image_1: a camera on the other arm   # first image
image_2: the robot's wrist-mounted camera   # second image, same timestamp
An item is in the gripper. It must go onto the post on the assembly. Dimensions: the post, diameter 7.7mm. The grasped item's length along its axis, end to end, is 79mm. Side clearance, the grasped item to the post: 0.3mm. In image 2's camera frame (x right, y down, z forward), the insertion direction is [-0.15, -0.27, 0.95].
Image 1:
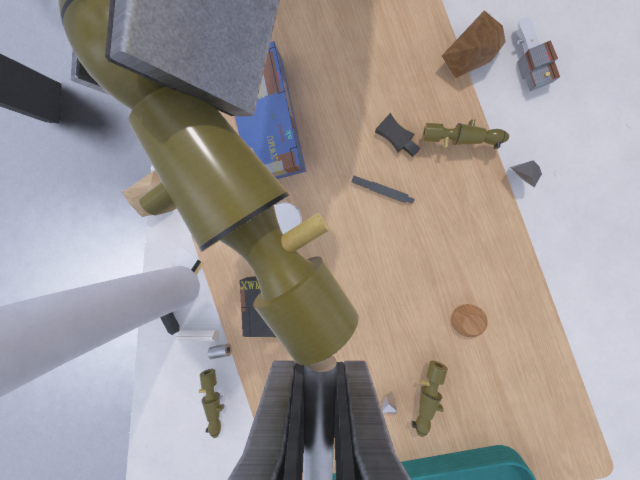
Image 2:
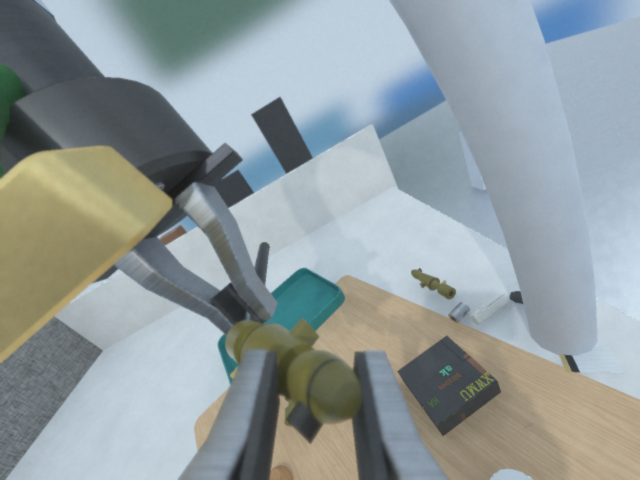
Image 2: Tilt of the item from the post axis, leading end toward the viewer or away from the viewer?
Away
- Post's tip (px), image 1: [320, 361]
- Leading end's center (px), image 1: [325, 333]
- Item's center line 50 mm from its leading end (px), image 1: [189, 140]
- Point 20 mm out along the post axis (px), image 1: [322, 281]
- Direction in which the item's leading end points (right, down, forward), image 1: [0.53, 0.82, 0.19]
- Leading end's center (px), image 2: [245, 340]
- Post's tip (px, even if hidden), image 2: [249, 330]
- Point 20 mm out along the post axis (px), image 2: [244, 358]
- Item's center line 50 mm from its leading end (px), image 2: [290, 366]
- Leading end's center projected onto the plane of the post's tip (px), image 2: [247, 330]
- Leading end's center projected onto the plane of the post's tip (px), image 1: [324, 363]
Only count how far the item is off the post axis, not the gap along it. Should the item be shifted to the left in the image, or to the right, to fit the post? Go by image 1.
It should be shifted to the left.
